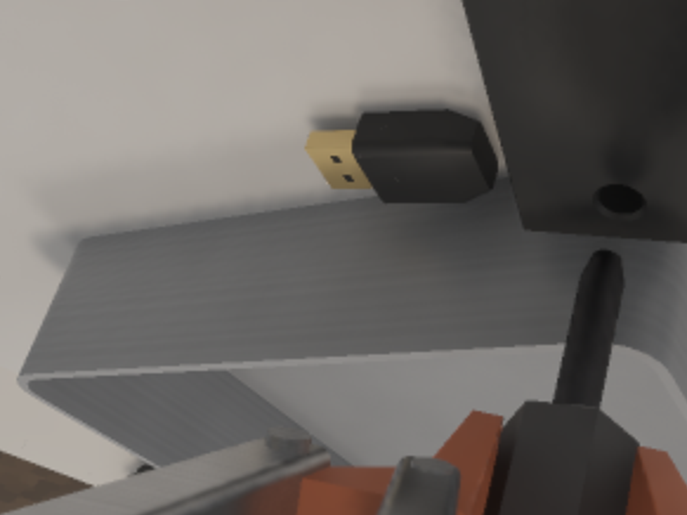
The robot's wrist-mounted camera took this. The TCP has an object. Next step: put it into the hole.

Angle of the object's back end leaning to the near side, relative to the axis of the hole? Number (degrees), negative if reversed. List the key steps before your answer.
If it were straight, the object would be seen about 55° from end-on
It's seen about 53° from end-on
Its back end leans 55 - 53 = 2° to the near side, so its tip points to the far side
=> 2

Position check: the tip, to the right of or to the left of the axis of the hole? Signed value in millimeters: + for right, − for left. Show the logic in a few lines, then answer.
Tip at [606, 259], hole at [619, 203]
Gap along the axis ≈ 12.0 mm
Pushed straight in, it lands at [618, 202]
Its miss has a component of 1.1 px left
Scale that way ≈ 5.74 px/mm
Offset = 1.1 / 5.74 = 0.2 mm
=> -0.2

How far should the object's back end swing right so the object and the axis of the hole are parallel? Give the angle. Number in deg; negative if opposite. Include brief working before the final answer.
Tip at [606, 259]
30 mm back along its center line: [574, 412]
If it were straight, that would be at [573, 416]
The difference has a component of 0.5 px right
At about 6.32 px/mm, that's 0.5 / 6.32 = 0.1 mm
Its back end leans asin(0.1 / 30) = 0° that way
=> 0

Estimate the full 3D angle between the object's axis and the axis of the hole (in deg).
2
